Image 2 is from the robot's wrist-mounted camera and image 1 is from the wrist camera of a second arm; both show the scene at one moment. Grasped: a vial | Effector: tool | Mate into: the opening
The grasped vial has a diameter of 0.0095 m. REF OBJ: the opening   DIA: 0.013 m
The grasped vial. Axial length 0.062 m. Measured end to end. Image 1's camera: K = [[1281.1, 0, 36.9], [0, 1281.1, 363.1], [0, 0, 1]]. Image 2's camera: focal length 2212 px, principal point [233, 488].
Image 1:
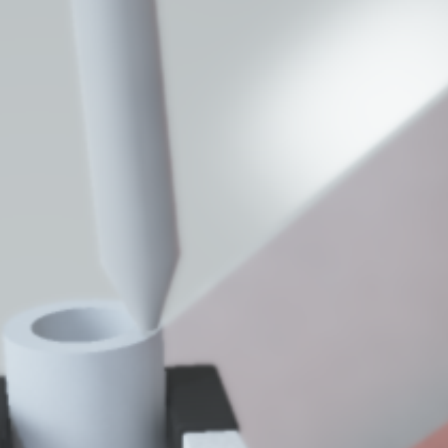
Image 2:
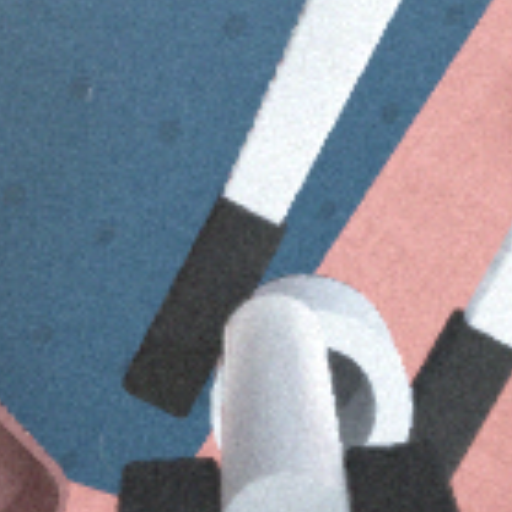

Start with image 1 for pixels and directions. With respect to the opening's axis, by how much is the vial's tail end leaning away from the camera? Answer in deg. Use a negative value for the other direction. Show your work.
If it were straight, the vial would be seen about 70° from end-on
It's seen about 76° from end-on
Its tail end leans 76 - 70 = 6° further from the camera, so its leading end points nearer to the camera
Final answer: 6

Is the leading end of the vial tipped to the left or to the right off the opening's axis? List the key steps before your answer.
Leading end at [148, 328]
30 mm back along its center line: [121, 72]
If it were straight, that would be at [138, 72]
The difference has a component of 16.4 px to the left
At about 8.99 px/mm, that's 16.4 / 8.99 = 1.8 mm
Its tail end leans asin(1.8 / 30) = 3° that way, so its leading end points to the right
Final answer: Right

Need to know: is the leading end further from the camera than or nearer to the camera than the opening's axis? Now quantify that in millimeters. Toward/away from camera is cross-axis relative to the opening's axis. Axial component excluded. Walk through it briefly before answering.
Leading end at [148, 328], opening at [82, 324]
Gap along the axis ≈ 1.2 mm
Pushed straight in, it lands at [148, 337]
Its miss has a component of 16.7 px nearer to the camera
Scale that way ≈ 2.77 px/mm
Offset = 16.7 / 2.77 = 6.0 mm
Final answer: 6.0 mm nearer
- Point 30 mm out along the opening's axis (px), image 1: [68, 80]
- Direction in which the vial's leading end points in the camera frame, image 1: [0.12, 0.96, 0.27]
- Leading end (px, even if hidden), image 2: [271, 320]
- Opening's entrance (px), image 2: [311, 409]
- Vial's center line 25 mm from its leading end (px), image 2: [276, 391]
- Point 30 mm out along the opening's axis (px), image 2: [320, 472]
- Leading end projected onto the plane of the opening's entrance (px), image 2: [271, 319]

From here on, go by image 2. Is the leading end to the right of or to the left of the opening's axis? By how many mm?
4.0 mm left

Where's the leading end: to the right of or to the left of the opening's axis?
Left
